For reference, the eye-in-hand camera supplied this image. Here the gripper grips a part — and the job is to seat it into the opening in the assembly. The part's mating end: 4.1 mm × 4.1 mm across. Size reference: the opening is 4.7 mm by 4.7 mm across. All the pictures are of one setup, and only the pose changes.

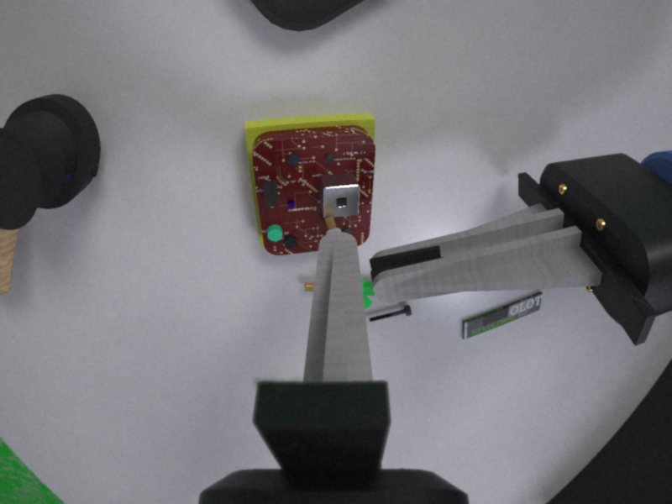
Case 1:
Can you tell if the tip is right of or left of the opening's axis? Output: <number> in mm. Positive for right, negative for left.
-8

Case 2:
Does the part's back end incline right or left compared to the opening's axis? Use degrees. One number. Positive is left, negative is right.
-1

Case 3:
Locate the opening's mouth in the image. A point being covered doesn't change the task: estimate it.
(341, 202)

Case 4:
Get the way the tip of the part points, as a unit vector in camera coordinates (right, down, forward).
[-0.21, -0.62, 0.76]

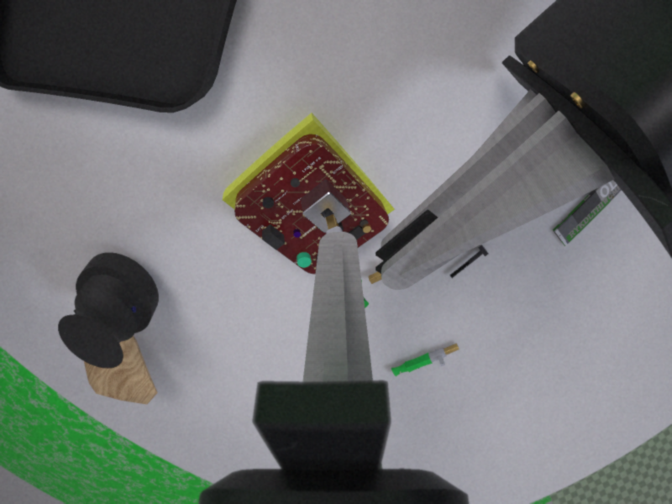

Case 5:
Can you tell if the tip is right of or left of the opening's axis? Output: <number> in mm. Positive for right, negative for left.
1

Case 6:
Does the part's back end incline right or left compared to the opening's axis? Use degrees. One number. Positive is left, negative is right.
0

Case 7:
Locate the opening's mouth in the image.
(327, 213)

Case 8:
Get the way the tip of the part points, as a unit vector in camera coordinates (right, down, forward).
[-0.17, -0.65, 0.74]

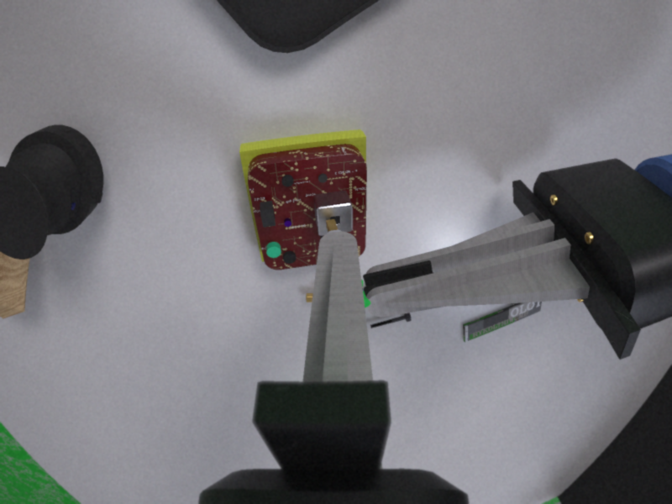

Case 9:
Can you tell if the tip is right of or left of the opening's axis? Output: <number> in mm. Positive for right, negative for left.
-2

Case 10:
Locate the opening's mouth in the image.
(335, 220)

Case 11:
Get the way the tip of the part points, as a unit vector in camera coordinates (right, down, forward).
[-0.19, -0.59, 0.78]

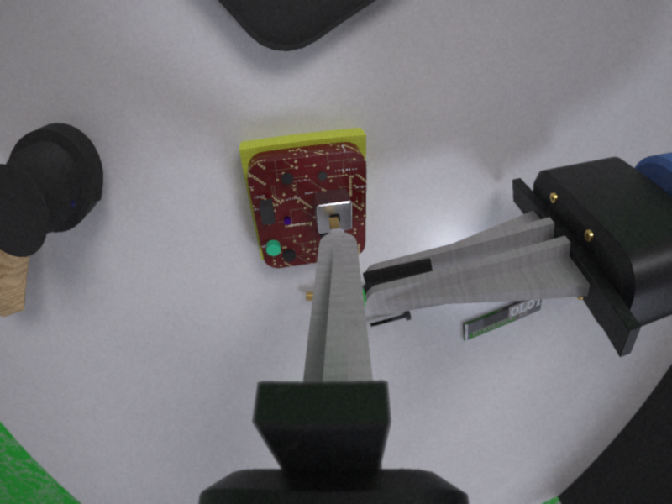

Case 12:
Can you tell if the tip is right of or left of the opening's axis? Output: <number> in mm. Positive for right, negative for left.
-1

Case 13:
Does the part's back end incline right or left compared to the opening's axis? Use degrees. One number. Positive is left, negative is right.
3

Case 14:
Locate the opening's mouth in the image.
(335, 218)

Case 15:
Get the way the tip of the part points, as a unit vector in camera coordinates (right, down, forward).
[-0.13, -0.62, 0.77]

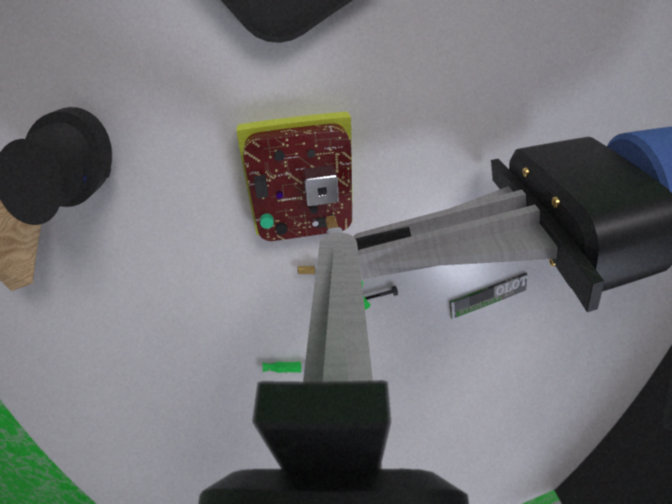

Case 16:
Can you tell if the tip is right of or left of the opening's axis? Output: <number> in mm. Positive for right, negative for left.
0

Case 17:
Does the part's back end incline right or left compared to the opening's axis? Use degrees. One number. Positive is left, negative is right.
0

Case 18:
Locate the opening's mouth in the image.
(322, 191)

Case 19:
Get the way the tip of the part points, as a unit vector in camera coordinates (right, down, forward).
[-0.19, -0.64, 0.74]

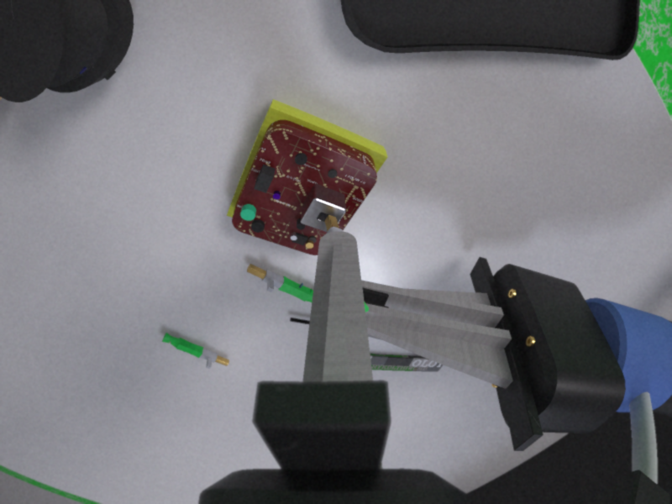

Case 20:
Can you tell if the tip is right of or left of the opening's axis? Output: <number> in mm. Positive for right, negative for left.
3

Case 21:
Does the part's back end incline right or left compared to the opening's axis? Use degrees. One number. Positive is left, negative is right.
-8

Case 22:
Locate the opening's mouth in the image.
(323, 217)

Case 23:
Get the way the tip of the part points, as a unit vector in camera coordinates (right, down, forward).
[-0.19, -0.64, 0.74]

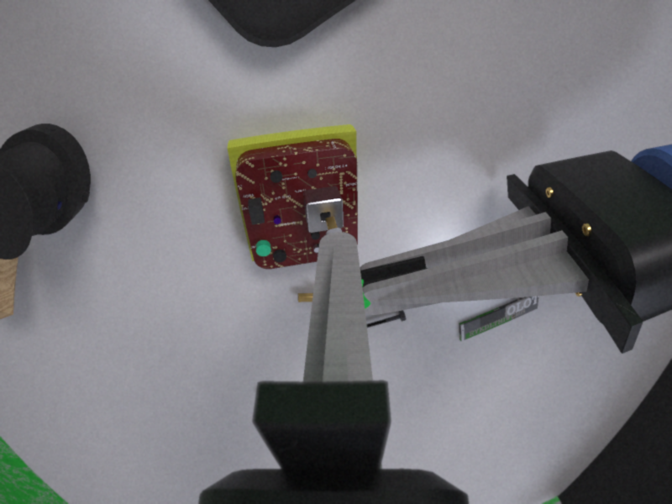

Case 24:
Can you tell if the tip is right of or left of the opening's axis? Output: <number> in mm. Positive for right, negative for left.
2

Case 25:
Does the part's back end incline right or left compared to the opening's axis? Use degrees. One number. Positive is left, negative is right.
1

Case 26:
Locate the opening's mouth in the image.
(325, 216)

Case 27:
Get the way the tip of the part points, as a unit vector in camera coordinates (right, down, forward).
[-0.19, -0.63, 0.76]

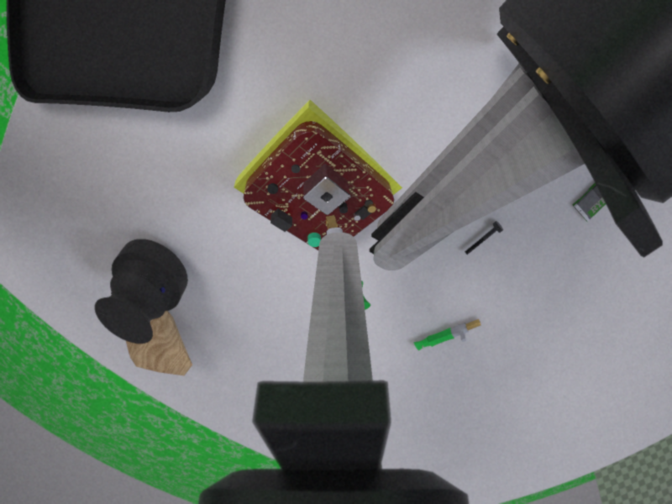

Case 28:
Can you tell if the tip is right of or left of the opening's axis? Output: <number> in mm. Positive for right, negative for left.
1

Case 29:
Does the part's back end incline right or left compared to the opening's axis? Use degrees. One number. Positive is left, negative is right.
-7

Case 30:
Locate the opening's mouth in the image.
(326, 197)

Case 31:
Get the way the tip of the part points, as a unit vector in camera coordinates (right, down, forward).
[-0.19, -0.64, 0.74]
